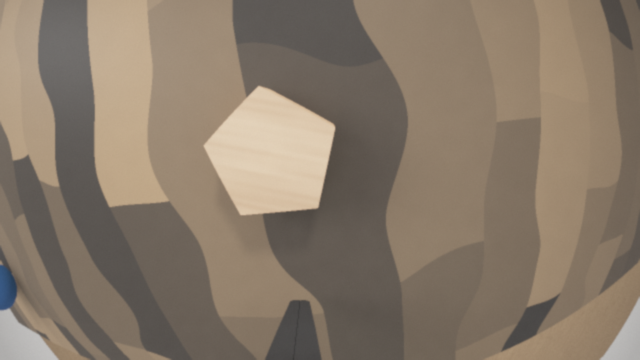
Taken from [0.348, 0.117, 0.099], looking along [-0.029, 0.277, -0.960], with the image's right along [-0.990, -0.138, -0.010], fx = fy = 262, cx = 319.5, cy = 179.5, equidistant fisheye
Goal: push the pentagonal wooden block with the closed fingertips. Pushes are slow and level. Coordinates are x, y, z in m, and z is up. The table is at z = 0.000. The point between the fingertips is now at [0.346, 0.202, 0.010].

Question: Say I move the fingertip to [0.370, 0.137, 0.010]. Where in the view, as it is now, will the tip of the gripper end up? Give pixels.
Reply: [253, 154]

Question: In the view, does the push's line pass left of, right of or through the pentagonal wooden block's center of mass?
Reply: Left of it

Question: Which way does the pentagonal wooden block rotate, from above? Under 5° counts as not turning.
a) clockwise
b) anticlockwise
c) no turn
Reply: a
